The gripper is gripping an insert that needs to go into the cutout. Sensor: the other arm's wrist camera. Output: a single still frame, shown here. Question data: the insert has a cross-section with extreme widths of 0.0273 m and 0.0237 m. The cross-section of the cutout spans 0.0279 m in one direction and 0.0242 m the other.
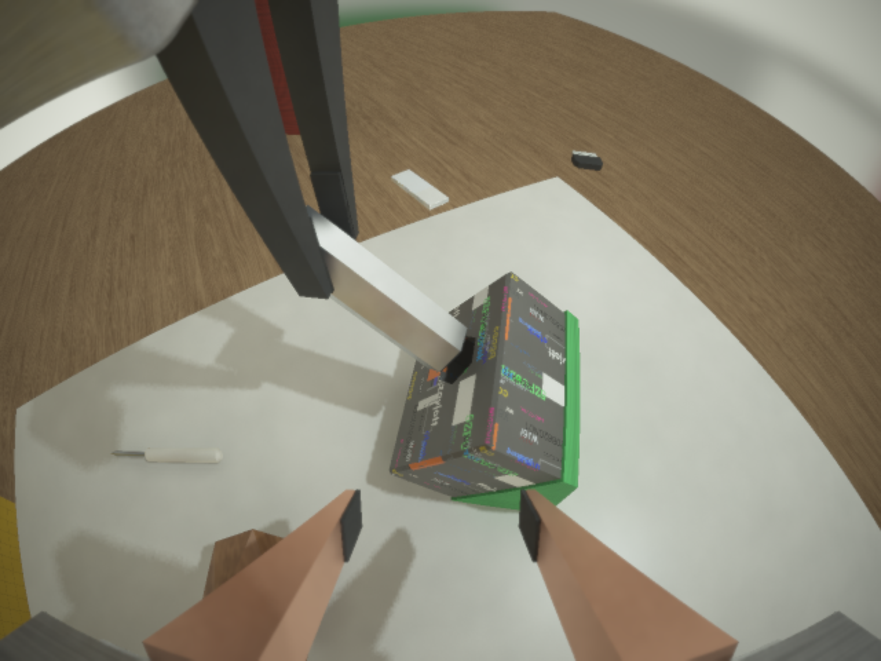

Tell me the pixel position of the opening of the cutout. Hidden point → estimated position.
(456,359)
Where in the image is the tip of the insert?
(449,350)
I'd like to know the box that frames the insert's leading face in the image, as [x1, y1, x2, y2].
[432, 330, 466, 370]
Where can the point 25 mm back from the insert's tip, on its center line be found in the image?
(407,319)
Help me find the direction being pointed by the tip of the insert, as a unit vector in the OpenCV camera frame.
[0.75, 0.57, 0.34]
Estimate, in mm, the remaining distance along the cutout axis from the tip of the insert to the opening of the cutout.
5.9 mm
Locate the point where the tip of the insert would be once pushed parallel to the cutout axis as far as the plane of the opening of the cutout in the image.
(458,355)
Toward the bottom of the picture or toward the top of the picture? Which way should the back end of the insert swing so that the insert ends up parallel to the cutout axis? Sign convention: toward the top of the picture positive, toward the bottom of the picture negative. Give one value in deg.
-6
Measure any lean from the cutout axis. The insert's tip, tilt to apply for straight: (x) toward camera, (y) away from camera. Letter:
y
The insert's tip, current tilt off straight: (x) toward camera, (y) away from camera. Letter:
x
